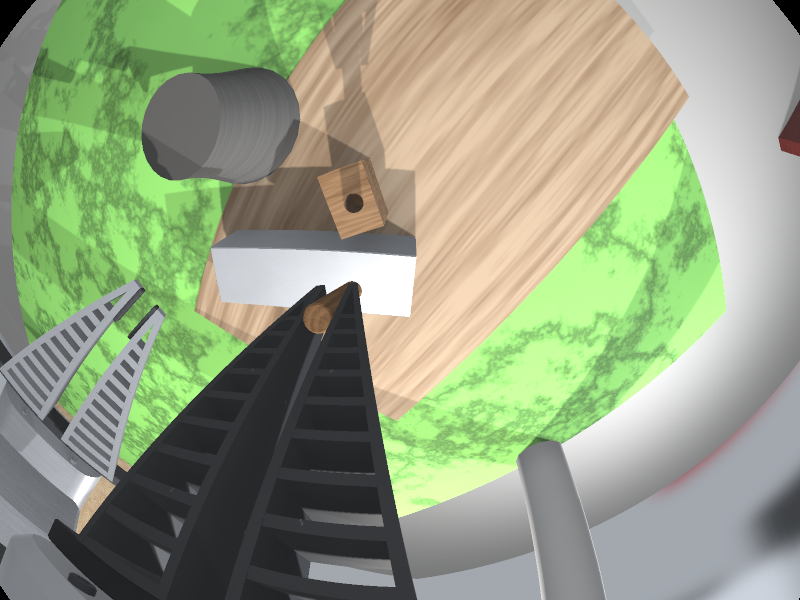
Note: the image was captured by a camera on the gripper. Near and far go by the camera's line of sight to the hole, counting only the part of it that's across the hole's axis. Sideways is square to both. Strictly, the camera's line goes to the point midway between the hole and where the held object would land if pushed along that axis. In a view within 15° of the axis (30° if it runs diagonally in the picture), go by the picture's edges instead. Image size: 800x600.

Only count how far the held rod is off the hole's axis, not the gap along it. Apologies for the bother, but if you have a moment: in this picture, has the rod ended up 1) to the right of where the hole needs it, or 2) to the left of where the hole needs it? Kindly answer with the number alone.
1
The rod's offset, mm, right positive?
21.4 mm
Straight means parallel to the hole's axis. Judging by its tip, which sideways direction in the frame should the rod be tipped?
Left
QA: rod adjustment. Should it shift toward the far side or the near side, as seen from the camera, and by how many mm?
Near side, 31.1 mm
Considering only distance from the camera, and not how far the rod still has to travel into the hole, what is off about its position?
It is too far from the camera
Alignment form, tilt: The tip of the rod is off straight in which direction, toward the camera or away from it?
The tip is off straight by 16° away from the camera.
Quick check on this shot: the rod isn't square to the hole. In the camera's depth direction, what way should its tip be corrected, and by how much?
Toward the camera, 16°
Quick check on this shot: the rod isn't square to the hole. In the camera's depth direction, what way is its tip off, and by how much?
Away from the camera, 16°
